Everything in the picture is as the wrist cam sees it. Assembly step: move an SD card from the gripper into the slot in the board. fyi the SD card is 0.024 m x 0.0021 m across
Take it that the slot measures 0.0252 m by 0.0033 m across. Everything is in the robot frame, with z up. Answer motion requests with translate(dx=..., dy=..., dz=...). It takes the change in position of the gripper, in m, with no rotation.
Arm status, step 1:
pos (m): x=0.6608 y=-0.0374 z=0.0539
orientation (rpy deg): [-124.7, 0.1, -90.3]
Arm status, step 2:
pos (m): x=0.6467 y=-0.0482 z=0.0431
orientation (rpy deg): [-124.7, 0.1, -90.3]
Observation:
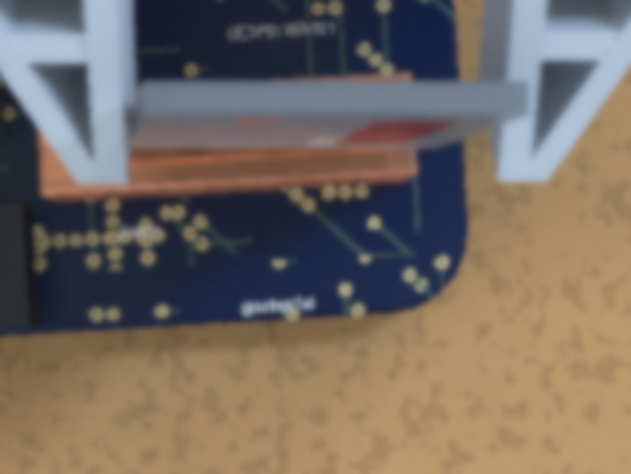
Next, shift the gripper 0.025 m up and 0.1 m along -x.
translate(dx=-0.1000, dy=0.0000, dz=0.0250)

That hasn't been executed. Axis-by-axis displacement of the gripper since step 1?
x=-0.0141 y=-0.0108 z=-0.0108
